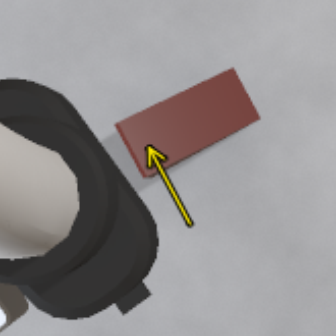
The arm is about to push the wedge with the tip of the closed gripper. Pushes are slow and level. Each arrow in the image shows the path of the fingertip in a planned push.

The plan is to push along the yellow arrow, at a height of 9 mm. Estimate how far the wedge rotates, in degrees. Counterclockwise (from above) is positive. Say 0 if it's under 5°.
-34
